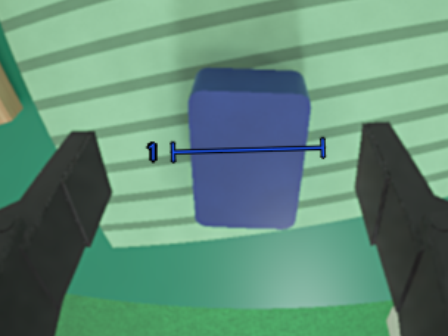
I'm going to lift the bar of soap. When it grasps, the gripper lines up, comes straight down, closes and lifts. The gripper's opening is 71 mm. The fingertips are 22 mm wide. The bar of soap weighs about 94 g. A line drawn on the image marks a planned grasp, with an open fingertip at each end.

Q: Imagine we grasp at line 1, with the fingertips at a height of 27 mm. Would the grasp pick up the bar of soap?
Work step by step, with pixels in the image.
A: Open fingertips: (173, 152) and (322, 147)
Way in: clear.
Between the pads: nothing. They close 2 mm short of it.
Answer: No
